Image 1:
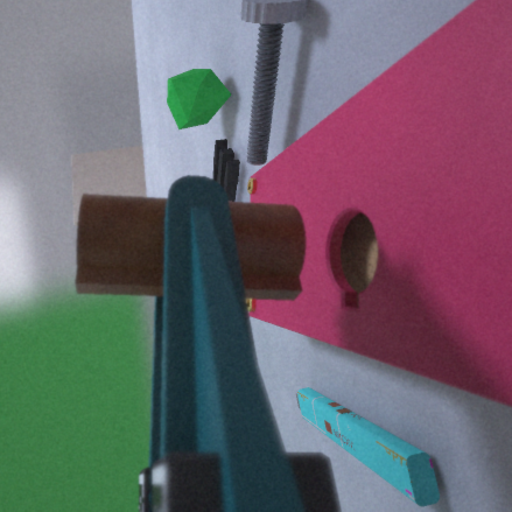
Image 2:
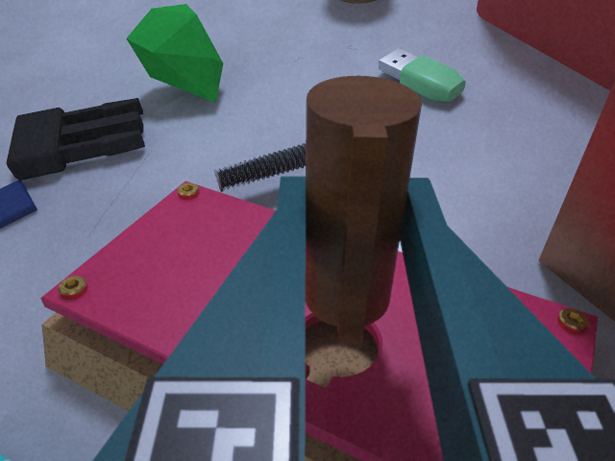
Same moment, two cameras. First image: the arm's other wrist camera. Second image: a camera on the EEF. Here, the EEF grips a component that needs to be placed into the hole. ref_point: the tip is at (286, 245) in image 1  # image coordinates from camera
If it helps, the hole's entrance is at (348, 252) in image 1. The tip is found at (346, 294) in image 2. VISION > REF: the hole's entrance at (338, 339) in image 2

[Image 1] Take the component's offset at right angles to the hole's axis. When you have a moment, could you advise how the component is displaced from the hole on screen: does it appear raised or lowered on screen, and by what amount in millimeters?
Raised, 0.8 mm
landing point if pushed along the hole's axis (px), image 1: (350, 248)
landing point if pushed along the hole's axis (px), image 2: (343, 338)
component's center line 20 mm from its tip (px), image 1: (196, 241)
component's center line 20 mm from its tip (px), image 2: (353, 219)

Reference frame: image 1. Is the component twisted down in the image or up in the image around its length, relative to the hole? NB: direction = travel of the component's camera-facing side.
up

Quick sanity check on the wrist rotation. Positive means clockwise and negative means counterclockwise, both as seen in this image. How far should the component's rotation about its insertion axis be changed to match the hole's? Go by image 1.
27.2°
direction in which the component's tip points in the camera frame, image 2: [-0.02, 0.78, 0.63]
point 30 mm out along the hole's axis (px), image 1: (215, 246)
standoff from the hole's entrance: 14.5 mm

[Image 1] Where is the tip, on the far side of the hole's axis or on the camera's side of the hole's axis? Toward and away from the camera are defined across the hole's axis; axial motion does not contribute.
camera's side

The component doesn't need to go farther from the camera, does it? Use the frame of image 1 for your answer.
Yes, it does.
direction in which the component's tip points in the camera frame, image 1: [1.00, 0.05, 0.08]

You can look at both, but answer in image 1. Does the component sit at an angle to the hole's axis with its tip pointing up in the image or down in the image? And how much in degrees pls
0.0°
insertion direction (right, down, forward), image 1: [1.00, 0.05, 0.08]
